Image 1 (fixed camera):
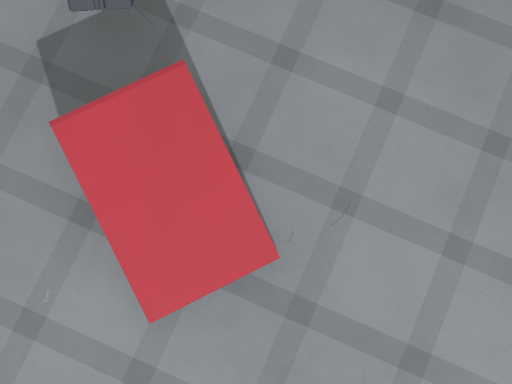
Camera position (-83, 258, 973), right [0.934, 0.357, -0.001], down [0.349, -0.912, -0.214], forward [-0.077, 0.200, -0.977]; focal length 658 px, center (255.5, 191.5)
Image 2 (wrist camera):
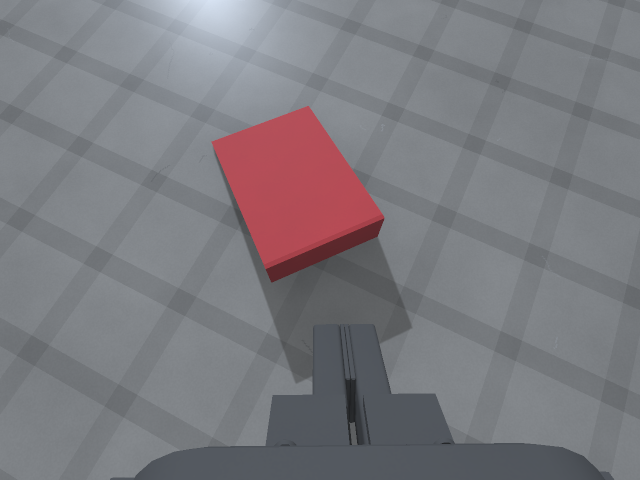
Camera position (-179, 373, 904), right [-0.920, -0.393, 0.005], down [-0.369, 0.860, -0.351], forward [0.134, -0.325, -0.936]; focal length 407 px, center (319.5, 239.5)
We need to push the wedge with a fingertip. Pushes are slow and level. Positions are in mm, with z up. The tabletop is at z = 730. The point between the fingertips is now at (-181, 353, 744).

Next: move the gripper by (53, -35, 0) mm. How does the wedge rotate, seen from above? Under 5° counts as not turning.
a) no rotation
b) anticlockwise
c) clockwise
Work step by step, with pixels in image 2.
The push goes from (343, 343) to (260, 215).
In image 2, it goes mostly up.
The center of mass is at (299, 198). Projected to the push's height, it's at (298, 191).
The push's line passes left of the center of mass.
Pushing up, left of the center of mass, turns it clockwise.
Answer: c

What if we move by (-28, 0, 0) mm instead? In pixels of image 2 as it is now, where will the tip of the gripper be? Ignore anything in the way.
(414, 373)

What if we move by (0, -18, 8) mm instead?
(362, 295)

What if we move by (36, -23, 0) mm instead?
(283, 254)

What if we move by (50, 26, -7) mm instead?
(200, 355)
